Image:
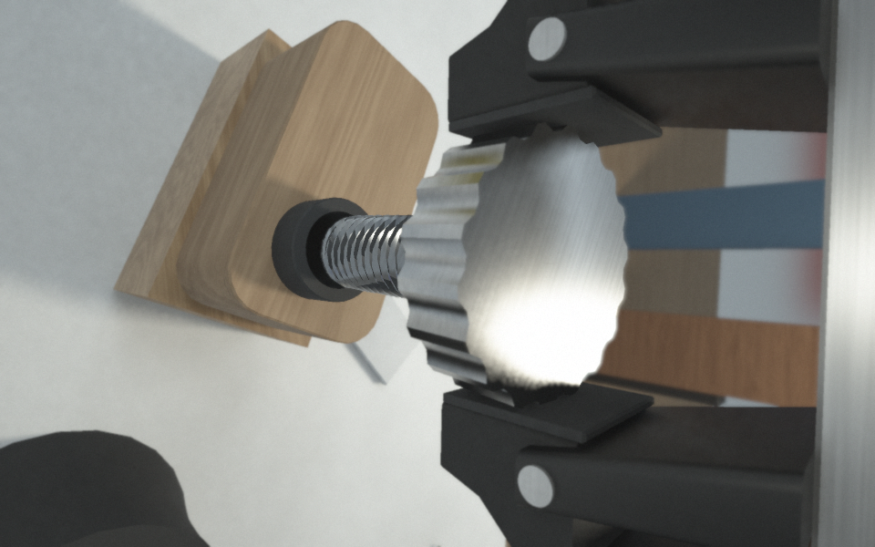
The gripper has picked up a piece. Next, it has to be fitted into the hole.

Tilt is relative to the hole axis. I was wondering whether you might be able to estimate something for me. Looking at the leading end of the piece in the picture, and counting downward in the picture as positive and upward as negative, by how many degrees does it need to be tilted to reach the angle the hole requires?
+3°
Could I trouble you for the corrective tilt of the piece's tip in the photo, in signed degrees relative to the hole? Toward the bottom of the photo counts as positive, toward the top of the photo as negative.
+3°
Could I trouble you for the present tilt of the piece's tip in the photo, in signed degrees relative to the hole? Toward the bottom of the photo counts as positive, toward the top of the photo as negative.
-3°
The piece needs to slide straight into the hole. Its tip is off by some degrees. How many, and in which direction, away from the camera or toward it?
4 degrees, away from the camera.
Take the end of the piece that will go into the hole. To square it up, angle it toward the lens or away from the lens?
Toward the lens
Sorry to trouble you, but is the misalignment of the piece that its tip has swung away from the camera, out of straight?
Yes
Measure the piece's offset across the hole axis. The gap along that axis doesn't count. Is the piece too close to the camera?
No.
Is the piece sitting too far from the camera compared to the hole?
Yes
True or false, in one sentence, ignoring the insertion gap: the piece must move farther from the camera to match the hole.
False, it must not move farther from the camera.
